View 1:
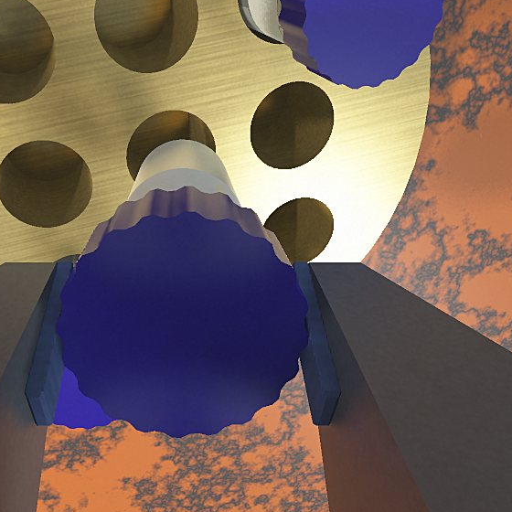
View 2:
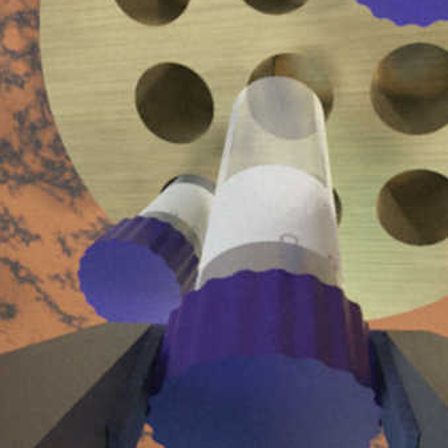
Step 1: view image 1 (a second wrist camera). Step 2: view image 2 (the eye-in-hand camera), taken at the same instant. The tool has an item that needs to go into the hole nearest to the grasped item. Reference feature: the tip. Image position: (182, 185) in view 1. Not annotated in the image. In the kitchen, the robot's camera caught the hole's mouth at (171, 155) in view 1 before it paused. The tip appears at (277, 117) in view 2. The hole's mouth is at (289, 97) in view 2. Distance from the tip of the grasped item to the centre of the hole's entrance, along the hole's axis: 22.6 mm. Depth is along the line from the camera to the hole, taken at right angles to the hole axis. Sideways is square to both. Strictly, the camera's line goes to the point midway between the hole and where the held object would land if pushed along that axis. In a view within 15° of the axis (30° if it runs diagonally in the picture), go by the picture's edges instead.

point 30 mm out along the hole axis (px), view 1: (194, 194)
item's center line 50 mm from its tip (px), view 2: (272, 238)
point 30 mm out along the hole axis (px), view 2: (265, 125)
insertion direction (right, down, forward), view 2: [0.19, -0.37, 0.91]
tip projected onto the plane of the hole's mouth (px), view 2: (293, 97)
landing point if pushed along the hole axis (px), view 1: (167, 157)
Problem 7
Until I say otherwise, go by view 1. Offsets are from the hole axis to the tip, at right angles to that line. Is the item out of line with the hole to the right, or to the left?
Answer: left
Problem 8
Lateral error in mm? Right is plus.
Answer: -1.5 mm
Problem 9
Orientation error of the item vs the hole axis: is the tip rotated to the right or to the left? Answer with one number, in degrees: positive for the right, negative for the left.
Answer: 6
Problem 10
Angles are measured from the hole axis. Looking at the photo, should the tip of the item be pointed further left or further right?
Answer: It should be pointed further left.
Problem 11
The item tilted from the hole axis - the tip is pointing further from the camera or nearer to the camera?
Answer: further
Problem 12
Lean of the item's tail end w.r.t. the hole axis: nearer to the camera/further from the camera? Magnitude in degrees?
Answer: nearer, 16°
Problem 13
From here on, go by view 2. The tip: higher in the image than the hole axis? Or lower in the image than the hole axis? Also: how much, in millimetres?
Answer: higher, 0.2 mm
